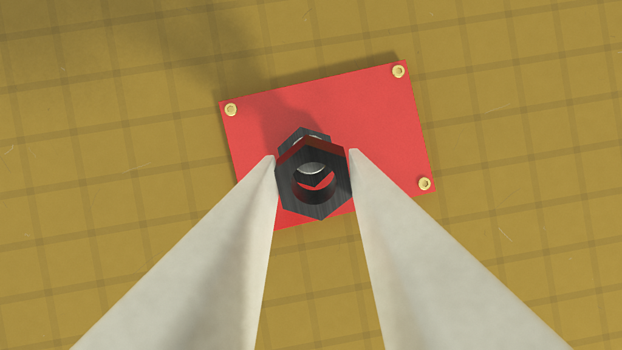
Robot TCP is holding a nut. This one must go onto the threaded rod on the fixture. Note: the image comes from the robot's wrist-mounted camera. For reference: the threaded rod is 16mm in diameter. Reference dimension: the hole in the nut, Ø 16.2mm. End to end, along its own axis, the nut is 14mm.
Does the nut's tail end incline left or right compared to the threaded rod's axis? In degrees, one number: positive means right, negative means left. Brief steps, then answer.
Leading end at (313, 170)
10 mm back along its center line: (313, 180)
If it were straight, that would be at (315, 170)
The difference has a component of 1.4 px left
At about 2.77 px/mm, that's 1.4 / 2.77 = 0.5 mm
Its tail end leans asin(0.5 / 10) = 3° that way, so its leading end points right
So: -3
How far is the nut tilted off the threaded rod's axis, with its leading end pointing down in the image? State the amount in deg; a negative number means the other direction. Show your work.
Leading end at (313, 170)
10 mm back along its center line: (313, 180)
If it were straight, that would be at (315, 170)
The difference has a component of 9.4 px down in the image
At about 2.78 px/mm, that's 9.4 / 2.78 = 3.4 mm
Its tail end leans asin(3.4 / 10) = 20° that way, so its leading end points up in the image
So: -20
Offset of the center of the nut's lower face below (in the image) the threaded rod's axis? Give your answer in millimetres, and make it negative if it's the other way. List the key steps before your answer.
Leading end at (313, 170), threaded rod at (310, 154)
Gap along the axis ≈ 4.8 mm
Pushed straight on, it lands at (313, 170)
Its miss has a component of 16.0 px down in the image
Scale that way ≈ 2.51 px/mm
Offset = 16.0 / 2.51 = 6.4 mm
So: +6.4
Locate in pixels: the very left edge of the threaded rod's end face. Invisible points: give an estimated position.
(291, 154)
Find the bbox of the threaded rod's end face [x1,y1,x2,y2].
[291, 136, 328, 172]
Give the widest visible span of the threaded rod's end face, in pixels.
36
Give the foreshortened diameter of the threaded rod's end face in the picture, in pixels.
36
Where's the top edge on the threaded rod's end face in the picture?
(310, 136)
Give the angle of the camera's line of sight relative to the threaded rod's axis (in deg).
3
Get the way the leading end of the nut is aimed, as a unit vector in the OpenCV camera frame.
[0.00, -0.35, 0.94]
